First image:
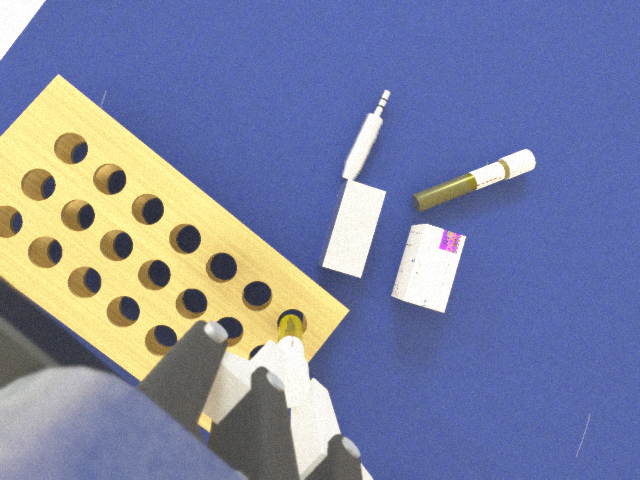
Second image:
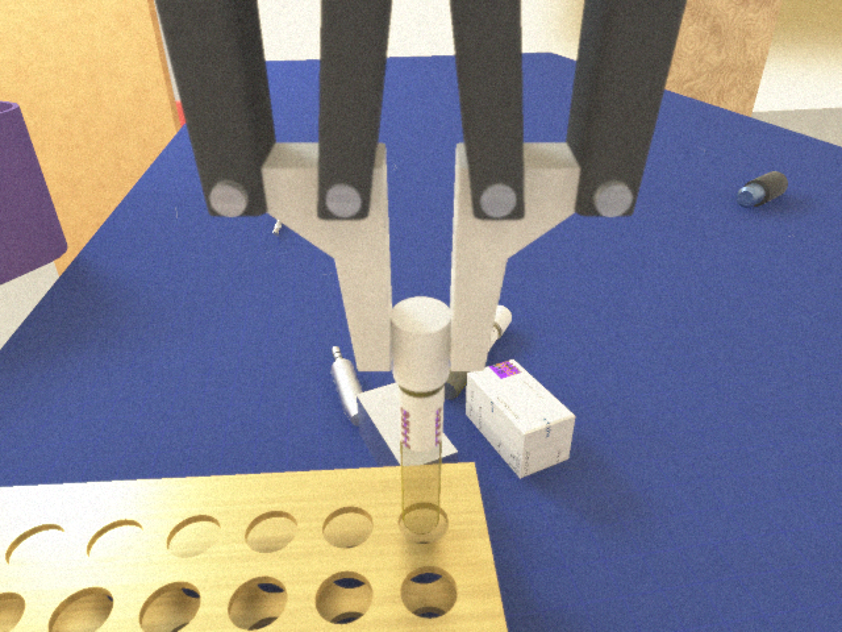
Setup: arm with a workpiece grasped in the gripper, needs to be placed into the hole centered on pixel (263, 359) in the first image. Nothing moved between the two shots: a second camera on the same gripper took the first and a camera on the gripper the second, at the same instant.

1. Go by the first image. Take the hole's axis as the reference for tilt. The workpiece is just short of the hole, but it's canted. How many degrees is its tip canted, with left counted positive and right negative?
-4.0°
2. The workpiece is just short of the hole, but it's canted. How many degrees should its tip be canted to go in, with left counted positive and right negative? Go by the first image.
+4.0°
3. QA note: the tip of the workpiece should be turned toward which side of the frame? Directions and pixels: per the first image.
Left
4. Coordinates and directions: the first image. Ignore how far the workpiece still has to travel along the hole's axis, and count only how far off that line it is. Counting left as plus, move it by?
10 mm
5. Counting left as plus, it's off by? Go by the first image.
-10 mm
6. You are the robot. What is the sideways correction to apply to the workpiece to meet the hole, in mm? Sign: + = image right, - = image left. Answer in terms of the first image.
-10 mm
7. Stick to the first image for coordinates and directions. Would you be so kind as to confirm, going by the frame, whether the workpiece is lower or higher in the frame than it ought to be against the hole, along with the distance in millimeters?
Higher, 13 mm
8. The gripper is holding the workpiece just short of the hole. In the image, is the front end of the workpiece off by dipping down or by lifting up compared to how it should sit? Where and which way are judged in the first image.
up
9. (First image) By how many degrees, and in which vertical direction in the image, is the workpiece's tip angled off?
5.2° up
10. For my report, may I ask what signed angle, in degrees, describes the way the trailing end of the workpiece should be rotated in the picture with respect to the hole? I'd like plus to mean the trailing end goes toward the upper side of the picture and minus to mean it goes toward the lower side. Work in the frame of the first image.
+5.2°
